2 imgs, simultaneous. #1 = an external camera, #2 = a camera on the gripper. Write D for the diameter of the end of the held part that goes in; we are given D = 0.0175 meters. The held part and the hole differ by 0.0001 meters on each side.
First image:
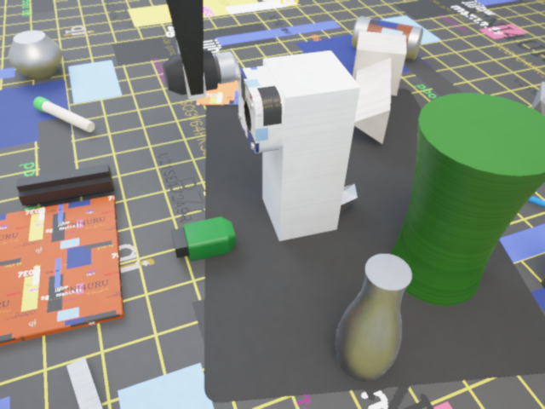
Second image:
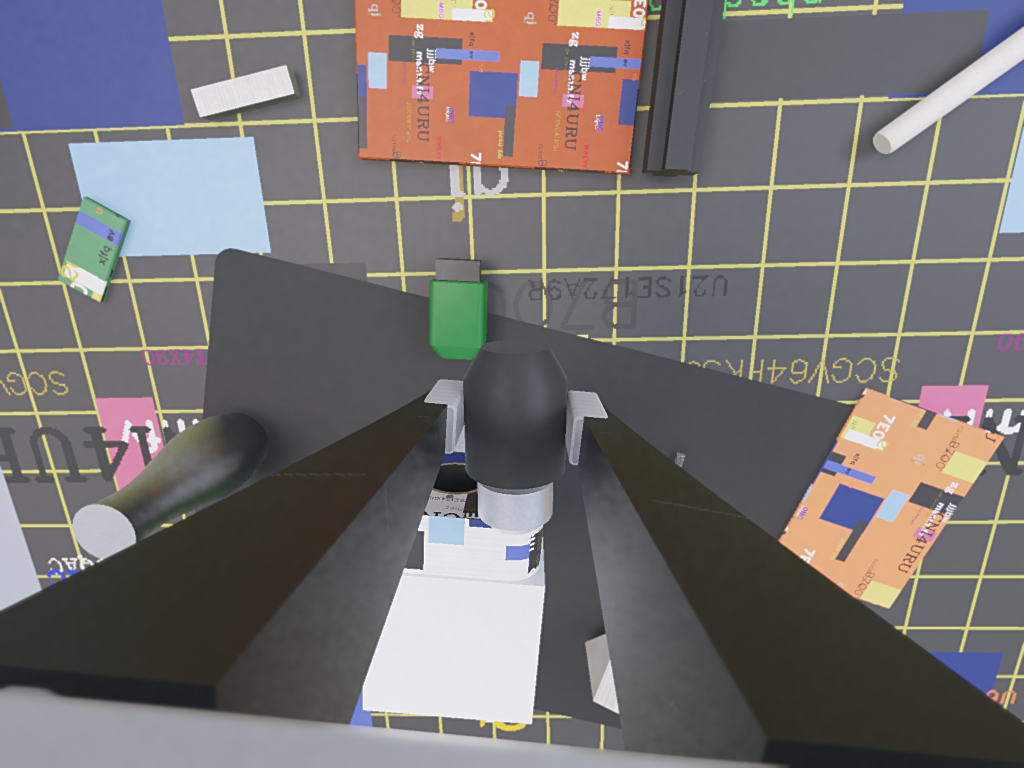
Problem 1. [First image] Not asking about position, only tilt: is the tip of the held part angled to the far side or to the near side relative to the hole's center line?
Far side
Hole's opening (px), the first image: (247, 116)
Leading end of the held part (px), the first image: (236, 66)
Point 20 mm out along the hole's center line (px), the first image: (214, 120)
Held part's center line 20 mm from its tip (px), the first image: (203, 71)
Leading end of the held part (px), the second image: (515, 520)
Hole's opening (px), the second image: (456, 477)
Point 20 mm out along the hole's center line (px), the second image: (458, 411)
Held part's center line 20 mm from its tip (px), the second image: (515, 441)
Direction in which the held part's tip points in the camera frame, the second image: [0.00, 0.96, 0.27]
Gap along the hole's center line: 2.3 mm
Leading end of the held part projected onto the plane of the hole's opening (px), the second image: (514, 528)
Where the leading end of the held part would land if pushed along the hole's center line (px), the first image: (239, 65)
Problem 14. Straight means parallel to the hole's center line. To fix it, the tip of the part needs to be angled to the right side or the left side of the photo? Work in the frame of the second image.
It needs to be angled to the left side.
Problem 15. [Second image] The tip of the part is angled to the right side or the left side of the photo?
It is angled to the right side.
